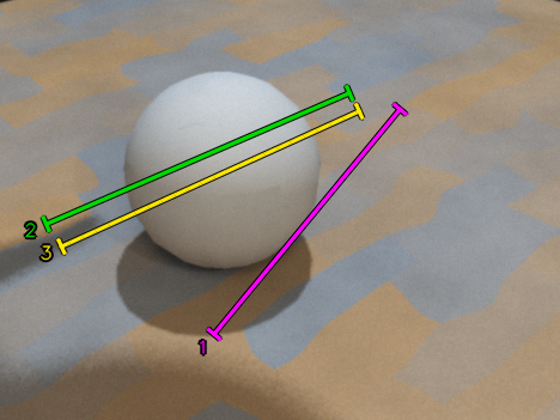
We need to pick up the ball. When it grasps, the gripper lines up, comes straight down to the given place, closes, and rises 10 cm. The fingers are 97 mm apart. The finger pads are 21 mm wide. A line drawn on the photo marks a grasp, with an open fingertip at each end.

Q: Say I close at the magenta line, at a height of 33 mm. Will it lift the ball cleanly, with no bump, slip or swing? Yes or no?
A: No
